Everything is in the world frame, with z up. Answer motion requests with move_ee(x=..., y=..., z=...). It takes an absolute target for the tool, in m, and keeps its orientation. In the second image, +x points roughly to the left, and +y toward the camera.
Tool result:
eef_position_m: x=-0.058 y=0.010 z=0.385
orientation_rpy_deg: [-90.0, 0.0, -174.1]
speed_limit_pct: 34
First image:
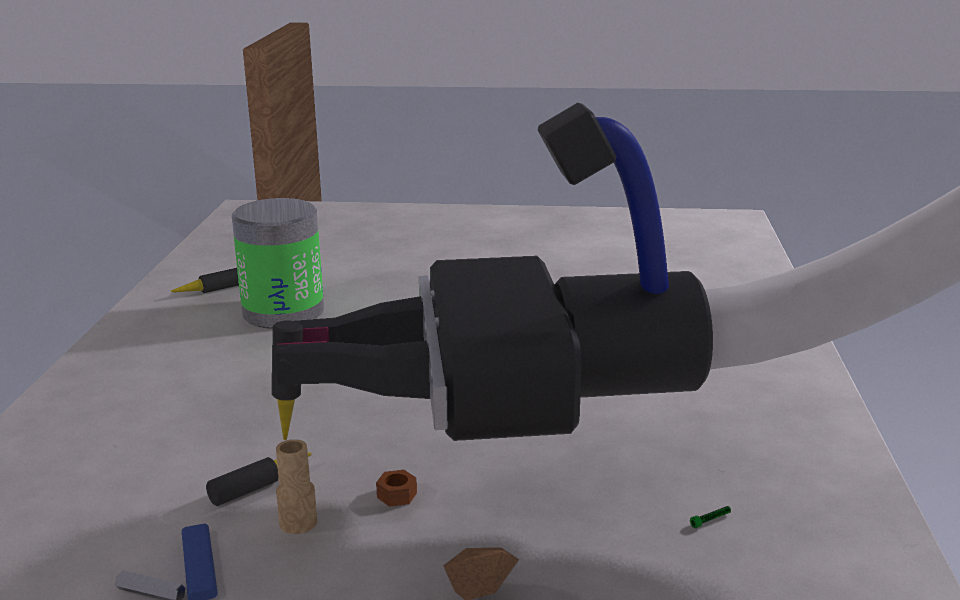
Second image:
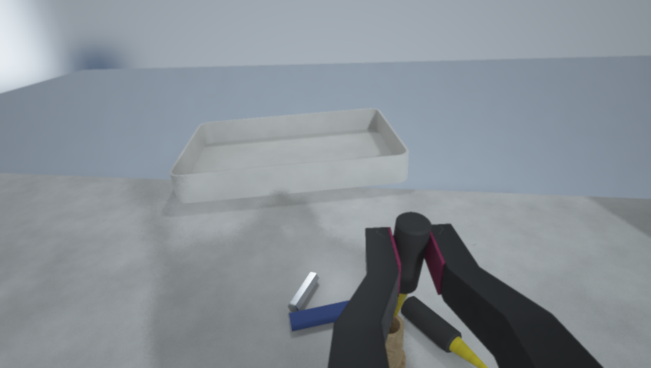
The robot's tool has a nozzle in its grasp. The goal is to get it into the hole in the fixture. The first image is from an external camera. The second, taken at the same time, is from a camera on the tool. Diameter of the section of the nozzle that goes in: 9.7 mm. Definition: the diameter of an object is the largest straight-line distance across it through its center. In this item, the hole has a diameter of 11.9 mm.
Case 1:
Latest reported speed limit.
34%
